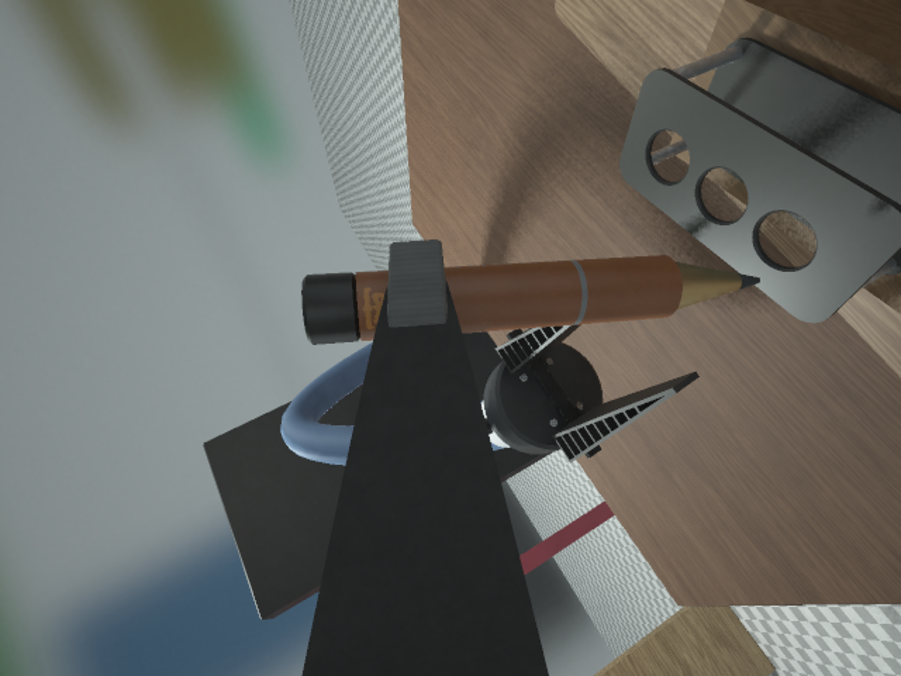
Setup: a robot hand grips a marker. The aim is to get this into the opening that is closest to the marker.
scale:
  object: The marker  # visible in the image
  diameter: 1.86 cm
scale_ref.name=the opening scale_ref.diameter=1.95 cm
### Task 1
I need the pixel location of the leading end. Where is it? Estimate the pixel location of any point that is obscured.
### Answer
(758, 280)
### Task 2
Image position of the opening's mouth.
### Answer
(782, 241)
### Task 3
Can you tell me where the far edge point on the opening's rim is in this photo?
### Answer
(759, 254)
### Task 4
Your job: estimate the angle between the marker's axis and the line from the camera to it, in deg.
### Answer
48
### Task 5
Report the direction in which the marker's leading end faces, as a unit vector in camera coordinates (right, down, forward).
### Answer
[0.98, -0.08, 0.16]
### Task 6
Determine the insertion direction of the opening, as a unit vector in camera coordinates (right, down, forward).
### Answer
[0.87, -0.42, 0.26]
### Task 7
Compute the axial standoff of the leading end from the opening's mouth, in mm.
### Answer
18
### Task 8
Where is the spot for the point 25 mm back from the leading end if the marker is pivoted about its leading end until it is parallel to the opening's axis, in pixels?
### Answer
(698, 313)
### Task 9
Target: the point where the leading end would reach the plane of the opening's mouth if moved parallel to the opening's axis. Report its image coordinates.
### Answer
(799, 257)
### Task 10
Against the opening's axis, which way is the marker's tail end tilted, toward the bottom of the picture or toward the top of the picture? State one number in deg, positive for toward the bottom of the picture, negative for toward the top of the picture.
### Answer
-22
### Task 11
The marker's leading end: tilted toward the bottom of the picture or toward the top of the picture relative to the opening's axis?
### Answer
down
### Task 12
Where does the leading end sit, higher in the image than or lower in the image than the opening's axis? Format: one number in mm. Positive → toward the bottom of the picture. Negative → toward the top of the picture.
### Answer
7
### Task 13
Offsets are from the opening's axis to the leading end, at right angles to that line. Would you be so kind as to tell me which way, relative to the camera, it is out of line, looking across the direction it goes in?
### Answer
Toward the camera
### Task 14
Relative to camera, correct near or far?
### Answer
Far
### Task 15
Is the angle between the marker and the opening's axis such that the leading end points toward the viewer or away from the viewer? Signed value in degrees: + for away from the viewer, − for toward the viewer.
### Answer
-1
